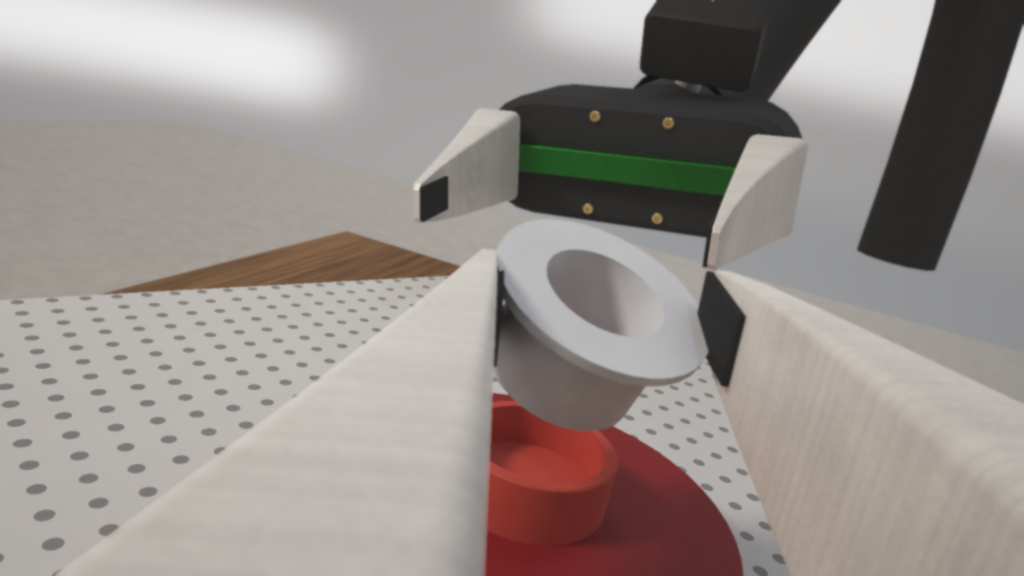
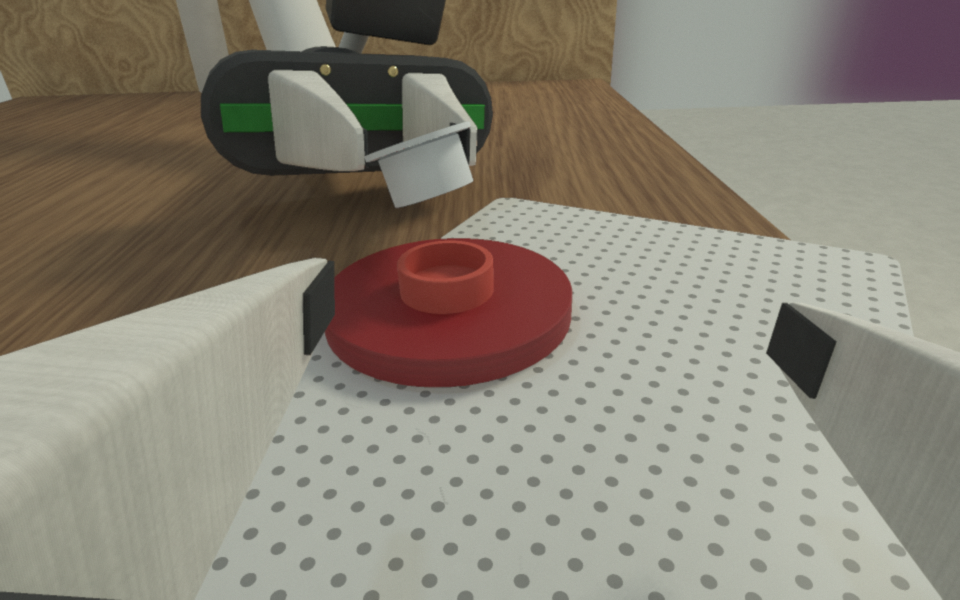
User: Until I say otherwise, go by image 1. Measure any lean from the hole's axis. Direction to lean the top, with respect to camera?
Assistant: Away from the camera.

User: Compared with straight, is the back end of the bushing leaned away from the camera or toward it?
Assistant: Toward the camera

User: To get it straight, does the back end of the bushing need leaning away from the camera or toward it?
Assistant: Away from the camera

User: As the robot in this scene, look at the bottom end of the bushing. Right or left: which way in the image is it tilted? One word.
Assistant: left

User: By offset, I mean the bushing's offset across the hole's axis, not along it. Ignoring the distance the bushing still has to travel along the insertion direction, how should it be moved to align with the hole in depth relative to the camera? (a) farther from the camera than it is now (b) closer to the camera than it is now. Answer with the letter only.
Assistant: a
